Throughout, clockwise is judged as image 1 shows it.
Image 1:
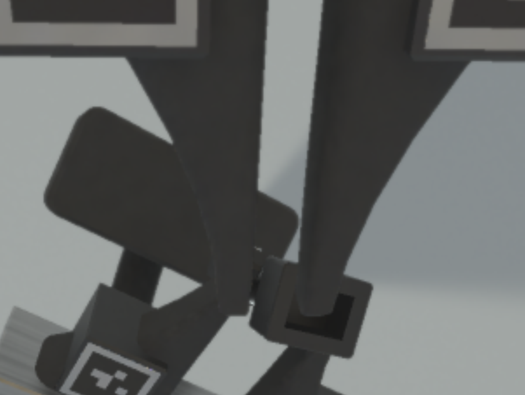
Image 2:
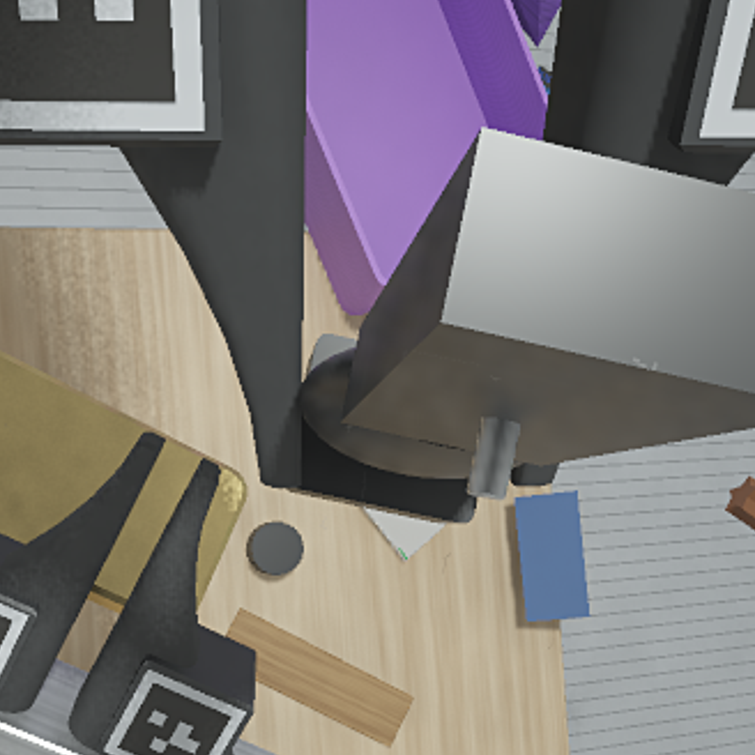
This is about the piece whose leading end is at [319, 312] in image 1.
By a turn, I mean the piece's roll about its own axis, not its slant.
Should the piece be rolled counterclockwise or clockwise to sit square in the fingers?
clockwise
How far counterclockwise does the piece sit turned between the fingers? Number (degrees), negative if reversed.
12
